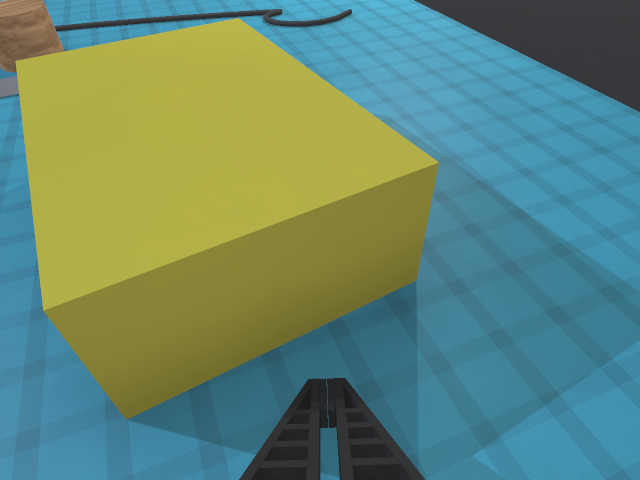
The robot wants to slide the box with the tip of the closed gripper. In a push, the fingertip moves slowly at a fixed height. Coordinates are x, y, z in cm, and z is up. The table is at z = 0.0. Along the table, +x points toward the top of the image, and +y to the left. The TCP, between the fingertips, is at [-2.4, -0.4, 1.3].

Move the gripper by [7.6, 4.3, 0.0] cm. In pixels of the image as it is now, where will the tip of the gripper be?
[238, 244]

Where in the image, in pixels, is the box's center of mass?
[198, 161]

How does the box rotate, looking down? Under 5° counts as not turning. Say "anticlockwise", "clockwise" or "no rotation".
no rotation

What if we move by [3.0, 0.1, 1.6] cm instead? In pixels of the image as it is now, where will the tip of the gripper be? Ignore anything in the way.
[324, 295]

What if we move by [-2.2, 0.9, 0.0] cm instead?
[299, 448]

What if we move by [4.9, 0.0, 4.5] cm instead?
[323, 207]

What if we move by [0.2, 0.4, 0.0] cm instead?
[316, 381]

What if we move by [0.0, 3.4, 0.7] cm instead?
[231, 378]

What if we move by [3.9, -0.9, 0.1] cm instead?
[346, 300]
